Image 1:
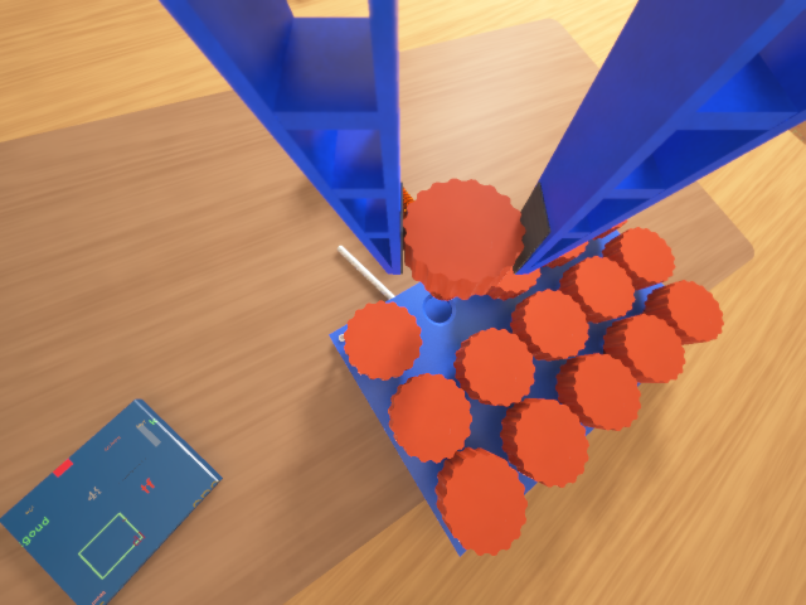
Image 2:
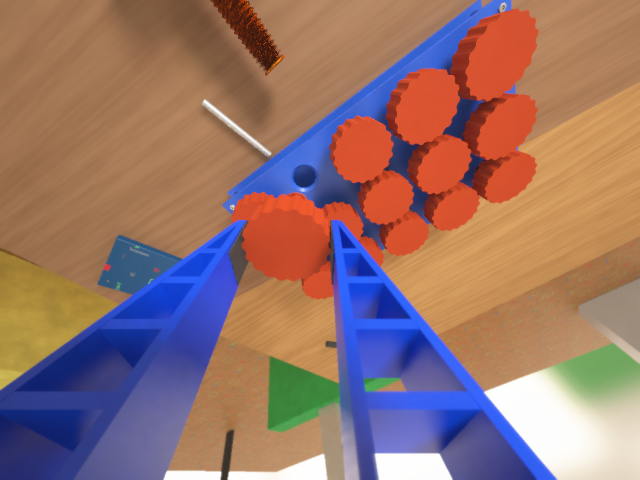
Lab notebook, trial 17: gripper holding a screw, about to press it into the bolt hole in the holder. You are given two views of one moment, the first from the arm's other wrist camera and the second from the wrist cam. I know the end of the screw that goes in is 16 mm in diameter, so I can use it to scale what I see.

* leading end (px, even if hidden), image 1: (443, 285)
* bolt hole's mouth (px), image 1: (439, 308)
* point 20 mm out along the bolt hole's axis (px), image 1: (449, 298)
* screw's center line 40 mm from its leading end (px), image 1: (460, 237)
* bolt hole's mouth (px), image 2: (304, 178)
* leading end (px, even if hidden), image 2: (296, 204)
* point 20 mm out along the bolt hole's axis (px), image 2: (307, 189)
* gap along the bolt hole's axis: 39.5 mm
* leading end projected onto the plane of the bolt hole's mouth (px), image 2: (292, 179)
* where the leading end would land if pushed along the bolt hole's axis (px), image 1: (424, 308)

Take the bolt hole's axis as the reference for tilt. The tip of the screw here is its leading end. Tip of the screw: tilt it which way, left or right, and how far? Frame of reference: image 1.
9° to the left

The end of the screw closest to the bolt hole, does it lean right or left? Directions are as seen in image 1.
It leans right.

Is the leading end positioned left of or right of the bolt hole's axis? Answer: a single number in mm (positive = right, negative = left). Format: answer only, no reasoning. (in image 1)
-9.0

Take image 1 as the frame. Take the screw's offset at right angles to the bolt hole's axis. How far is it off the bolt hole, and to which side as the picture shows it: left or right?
9.0 mm to the left

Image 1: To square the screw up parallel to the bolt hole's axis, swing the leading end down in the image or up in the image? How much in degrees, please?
up, 3°

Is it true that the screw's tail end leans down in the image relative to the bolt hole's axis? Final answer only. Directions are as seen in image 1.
no
